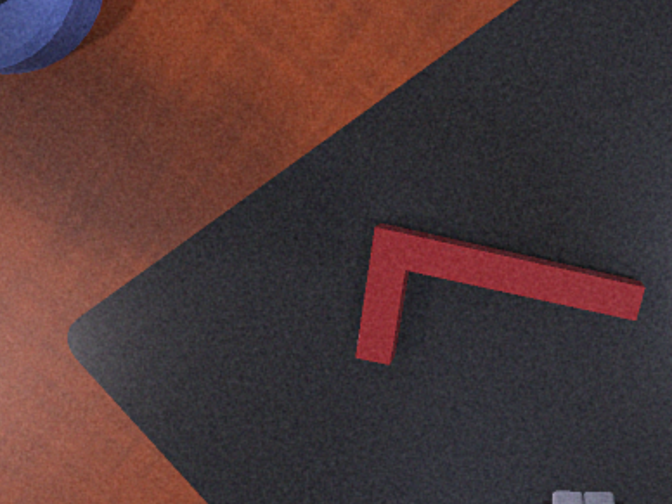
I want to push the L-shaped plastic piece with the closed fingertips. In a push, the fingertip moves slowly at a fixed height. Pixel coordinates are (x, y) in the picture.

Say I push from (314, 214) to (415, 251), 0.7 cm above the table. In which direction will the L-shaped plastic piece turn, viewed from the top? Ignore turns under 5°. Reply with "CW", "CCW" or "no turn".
no turn
